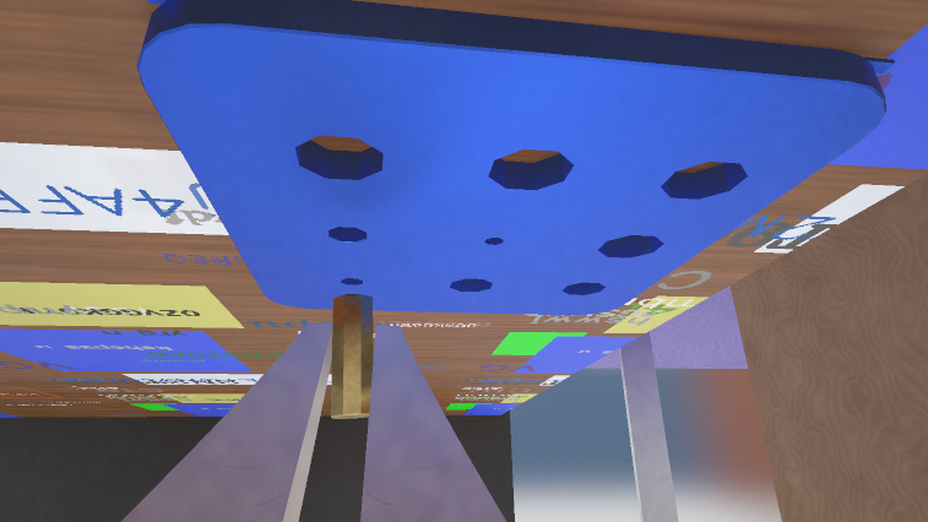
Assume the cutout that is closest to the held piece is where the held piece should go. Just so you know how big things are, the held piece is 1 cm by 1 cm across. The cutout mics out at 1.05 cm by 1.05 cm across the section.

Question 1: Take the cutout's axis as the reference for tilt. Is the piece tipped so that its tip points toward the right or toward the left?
Its tip points toward the left.
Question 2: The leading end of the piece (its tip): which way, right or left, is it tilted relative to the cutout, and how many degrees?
Left, 3°
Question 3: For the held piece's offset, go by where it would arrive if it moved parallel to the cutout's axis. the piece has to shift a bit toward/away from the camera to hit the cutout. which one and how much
away, 3 mm
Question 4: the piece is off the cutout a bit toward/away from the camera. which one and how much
toward, 3 mm
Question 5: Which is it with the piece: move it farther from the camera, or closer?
Move it farther from the camera, 3 mm.
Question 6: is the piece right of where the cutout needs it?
yes
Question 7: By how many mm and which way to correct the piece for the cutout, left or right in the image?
3 mm left
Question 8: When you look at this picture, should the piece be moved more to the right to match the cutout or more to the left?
left
